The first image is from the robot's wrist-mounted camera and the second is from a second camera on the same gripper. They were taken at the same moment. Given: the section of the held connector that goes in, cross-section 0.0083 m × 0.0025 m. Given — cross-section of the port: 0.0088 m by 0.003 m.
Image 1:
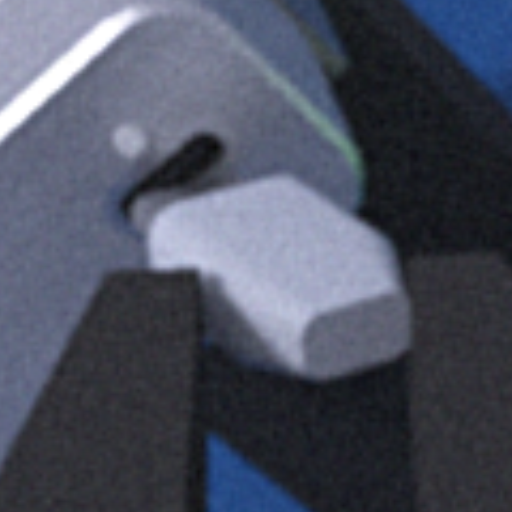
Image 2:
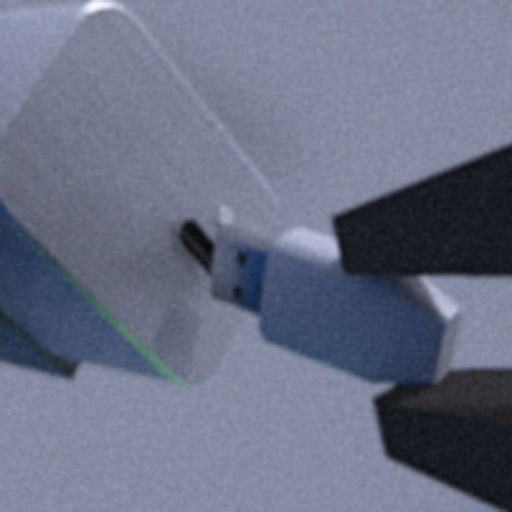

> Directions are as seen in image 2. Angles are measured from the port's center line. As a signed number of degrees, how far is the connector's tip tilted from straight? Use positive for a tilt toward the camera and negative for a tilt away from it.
+14°
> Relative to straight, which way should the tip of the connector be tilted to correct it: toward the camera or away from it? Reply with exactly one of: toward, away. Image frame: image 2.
away
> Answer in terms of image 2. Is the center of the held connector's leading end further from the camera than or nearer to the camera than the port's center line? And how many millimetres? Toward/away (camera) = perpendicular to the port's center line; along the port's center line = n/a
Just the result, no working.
nearer, 0.4 mm
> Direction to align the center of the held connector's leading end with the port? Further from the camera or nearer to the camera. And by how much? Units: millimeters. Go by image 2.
further, 0.4 mm
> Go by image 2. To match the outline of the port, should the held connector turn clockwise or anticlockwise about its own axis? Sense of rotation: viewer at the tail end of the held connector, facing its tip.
anticlockwise
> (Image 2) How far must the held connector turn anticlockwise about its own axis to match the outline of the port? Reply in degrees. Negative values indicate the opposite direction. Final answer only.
38
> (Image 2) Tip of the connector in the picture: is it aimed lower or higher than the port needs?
higher
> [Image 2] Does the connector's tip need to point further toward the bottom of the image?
Yes
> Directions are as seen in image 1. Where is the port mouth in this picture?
(172, 177)
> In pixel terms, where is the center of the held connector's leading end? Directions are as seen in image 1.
(187, 201)
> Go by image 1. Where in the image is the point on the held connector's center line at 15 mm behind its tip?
(282, 276)
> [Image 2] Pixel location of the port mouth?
(204, 250)
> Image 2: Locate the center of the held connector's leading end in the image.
(218, 261)
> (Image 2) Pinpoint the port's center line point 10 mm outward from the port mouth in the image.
(281, 260)
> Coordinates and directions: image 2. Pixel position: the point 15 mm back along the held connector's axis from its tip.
(351, 310)
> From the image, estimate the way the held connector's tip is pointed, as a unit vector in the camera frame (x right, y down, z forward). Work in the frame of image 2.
[-0.83, -0.33, 0.46]
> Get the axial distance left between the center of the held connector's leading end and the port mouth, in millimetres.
2.3 mm
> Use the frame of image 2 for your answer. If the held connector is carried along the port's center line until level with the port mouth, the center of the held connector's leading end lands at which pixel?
(200, 258)
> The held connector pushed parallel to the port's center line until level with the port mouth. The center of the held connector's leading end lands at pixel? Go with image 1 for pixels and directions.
(182, 184)
